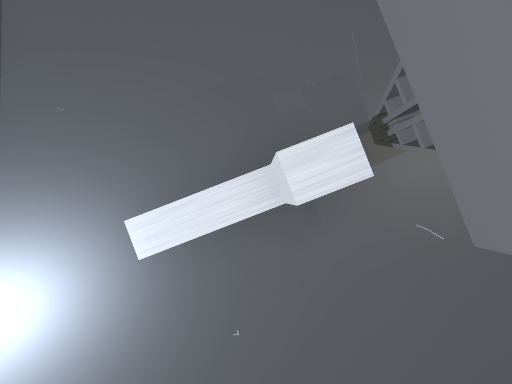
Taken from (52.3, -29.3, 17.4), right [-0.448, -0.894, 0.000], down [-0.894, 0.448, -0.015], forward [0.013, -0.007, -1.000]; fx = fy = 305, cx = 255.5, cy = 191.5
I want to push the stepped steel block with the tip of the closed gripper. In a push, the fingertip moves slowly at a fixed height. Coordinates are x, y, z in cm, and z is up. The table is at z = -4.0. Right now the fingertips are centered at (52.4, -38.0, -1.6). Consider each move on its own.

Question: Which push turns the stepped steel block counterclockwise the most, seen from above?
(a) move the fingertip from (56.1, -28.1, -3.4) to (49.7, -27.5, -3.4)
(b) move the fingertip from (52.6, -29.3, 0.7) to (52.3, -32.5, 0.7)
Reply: (a)

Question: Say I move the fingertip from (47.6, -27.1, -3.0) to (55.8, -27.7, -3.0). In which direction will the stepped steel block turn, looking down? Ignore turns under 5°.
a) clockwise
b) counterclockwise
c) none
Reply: a

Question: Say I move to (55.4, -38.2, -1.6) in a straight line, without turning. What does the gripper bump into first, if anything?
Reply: Nothing
